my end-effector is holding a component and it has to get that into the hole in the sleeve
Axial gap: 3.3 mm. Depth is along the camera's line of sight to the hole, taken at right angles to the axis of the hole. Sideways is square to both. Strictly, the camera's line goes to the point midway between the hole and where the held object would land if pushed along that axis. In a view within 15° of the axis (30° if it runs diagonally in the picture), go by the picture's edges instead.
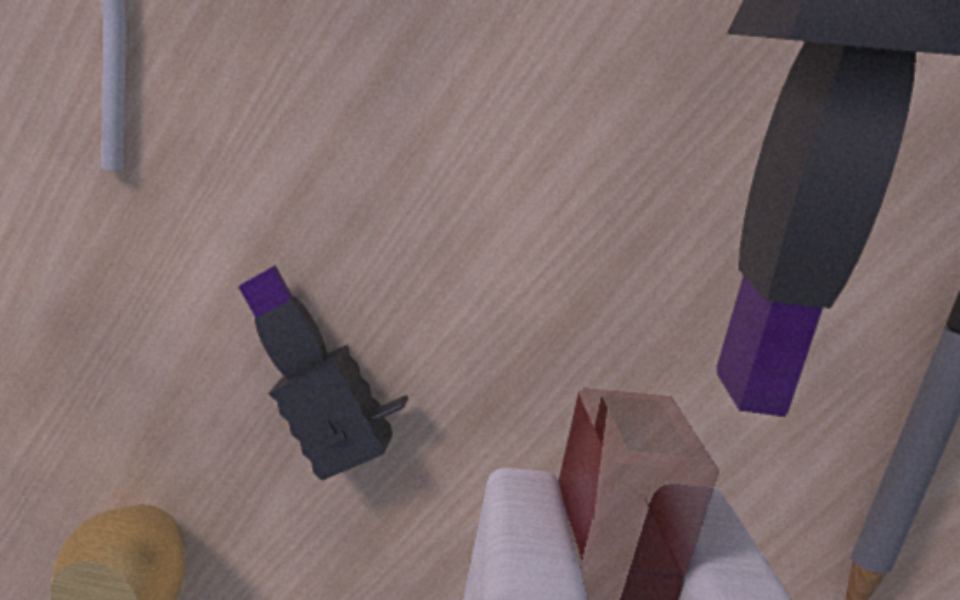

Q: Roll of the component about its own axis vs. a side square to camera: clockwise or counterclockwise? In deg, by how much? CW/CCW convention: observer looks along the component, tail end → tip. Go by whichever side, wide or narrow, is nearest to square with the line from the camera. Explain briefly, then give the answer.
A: Across its tip, its midline runs from (727, 391) to (770, 397)
Square to the camera, that would run from (726, 389) to (770, 399)
So it's rolled about 16° counterclockwise
Final answer: 16 degrees counterclockwise
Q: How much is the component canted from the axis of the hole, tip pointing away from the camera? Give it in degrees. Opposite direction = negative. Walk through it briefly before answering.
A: If it were straight, the component would be seen about 71° from end-on
It's seen about 74° from end-on
Its tail end leans 74 - 71 = 3° away from the camera, so its tip points toward the camera
Final answer: -3
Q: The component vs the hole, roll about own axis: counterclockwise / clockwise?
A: Clockwise
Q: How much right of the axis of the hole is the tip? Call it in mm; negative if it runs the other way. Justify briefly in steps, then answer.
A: Tip at (748, 394), hole at (644, 424)
Gap along the axis ≈ 3.3 mm
Pushed straight in, it lands at (738, 427)
Its miss has a component of 90.9 px right
Scale that way ≈ 11.58 px/mm
Offset = 90.9 / 11.58 = 7.8 mm
Final answer: 7.8
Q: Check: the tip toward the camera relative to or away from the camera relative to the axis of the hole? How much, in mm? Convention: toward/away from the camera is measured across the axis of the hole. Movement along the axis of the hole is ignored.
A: 4.3 mm away
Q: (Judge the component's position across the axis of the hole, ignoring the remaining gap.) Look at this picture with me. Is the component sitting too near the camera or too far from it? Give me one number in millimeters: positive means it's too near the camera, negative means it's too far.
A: -4.3 mm
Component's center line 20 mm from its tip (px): (820, 163)
